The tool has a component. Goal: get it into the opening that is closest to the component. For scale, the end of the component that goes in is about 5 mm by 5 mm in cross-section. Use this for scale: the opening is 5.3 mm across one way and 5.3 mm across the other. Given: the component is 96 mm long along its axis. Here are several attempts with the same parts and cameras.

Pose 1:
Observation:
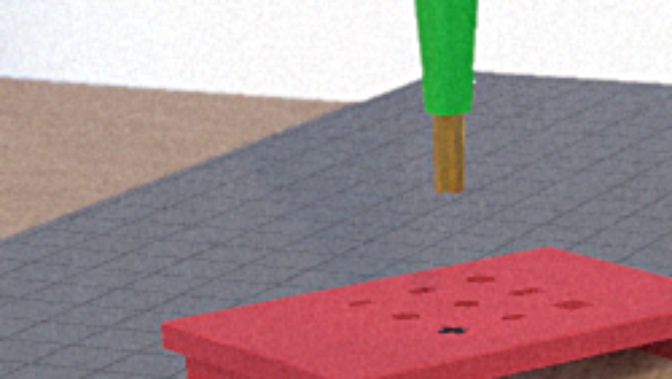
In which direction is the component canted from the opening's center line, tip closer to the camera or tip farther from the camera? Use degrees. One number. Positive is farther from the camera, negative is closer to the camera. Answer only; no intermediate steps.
0.0
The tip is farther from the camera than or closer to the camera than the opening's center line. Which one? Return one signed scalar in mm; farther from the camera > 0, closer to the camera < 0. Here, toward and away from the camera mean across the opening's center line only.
0
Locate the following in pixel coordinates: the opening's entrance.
(452, 330)

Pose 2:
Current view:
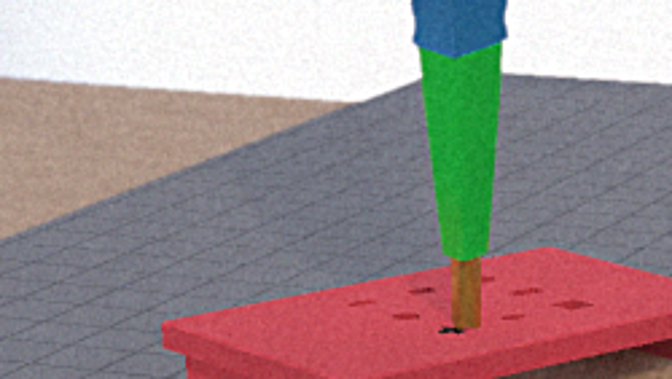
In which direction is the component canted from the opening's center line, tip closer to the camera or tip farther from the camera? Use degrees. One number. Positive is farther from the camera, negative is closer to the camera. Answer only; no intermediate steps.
10.2
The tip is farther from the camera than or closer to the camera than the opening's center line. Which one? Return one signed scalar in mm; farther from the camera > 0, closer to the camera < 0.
2
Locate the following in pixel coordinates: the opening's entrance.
(452, 330)

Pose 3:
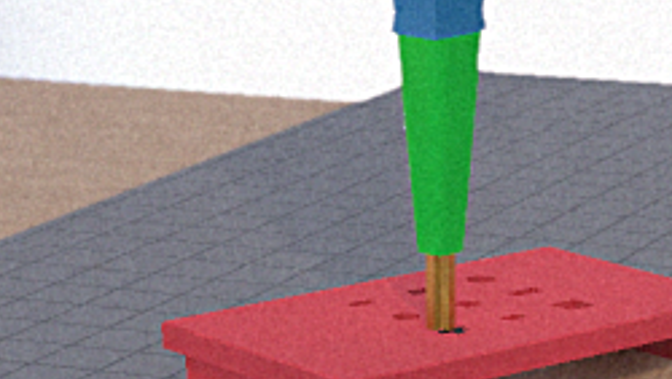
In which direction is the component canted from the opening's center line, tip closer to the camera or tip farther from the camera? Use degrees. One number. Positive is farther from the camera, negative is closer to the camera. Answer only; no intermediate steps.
0.8
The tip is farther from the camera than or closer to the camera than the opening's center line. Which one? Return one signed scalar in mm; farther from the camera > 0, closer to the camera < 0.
1
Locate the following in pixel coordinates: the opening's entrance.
(452, 330)

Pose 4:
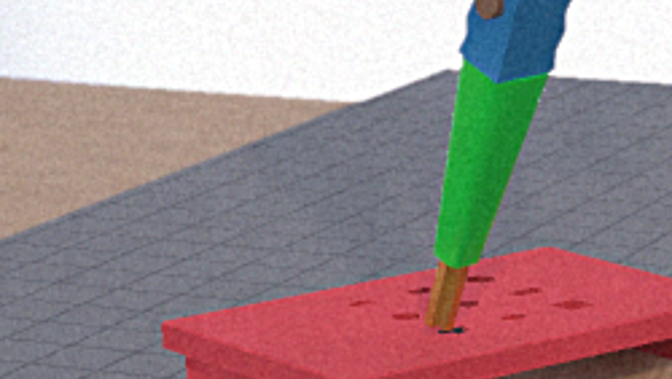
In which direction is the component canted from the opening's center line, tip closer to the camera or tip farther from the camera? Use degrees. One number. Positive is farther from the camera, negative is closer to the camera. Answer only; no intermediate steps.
18.4
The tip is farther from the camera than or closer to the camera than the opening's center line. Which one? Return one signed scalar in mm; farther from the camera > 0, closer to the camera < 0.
-3
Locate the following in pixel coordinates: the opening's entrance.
(452, 330)

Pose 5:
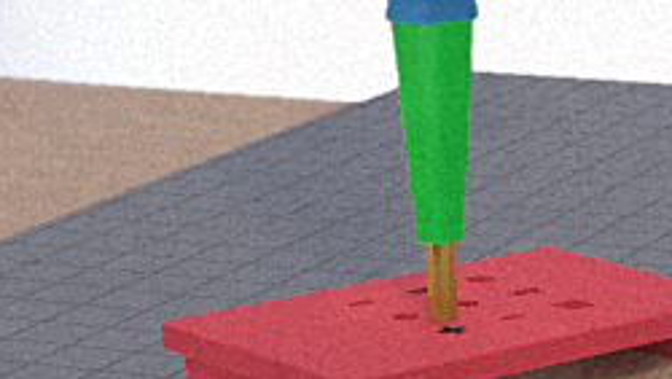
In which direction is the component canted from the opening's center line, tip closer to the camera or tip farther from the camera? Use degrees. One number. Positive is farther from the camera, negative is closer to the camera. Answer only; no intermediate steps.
-4.3
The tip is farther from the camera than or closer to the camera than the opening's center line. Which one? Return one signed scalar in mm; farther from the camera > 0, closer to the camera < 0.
3
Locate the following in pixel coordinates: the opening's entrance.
(452, 330)

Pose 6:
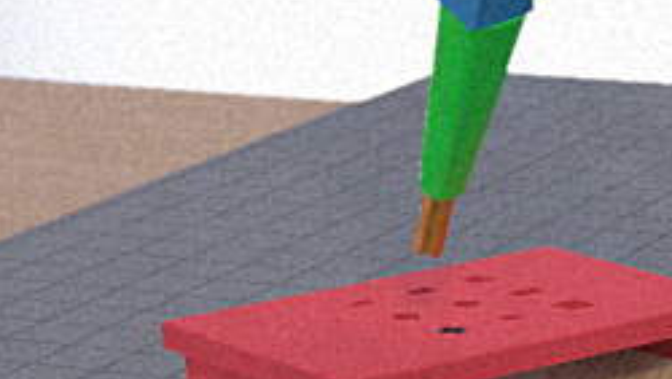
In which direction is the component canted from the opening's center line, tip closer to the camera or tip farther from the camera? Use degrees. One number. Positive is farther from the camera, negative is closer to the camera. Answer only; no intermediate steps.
26.4
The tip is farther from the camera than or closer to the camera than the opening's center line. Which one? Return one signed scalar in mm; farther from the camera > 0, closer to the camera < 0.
1
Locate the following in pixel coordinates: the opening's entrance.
(452, 330)

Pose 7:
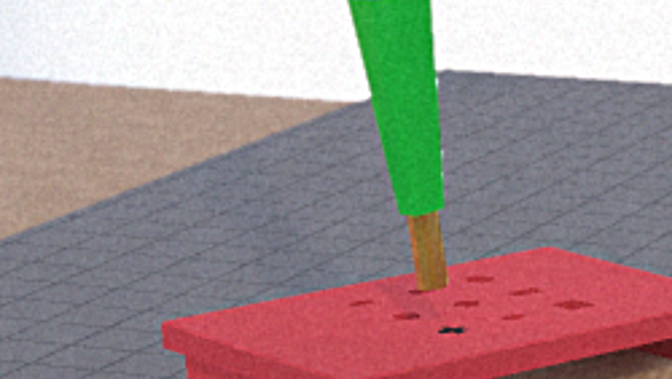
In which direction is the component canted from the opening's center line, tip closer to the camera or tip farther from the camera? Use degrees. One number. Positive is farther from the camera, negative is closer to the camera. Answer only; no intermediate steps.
0.5
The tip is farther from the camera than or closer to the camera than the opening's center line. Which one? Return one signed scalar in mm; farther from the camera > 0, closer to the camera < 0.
0
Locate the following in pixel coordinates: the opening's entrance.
(452, 330)

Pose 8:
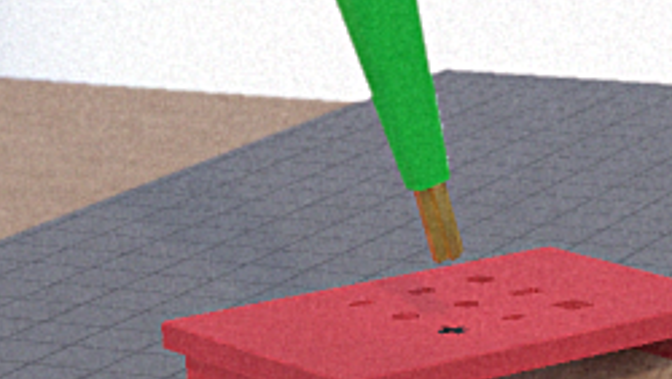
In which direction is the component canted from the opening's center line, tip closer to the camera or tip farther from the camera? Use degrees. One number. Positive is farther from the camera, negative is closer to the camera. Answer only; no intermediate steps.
4.5
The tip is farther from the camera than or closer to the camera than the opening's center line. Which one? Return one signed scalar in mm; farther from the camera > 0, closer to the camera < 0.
-3
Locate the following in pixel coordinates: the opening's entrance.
(452, 330)
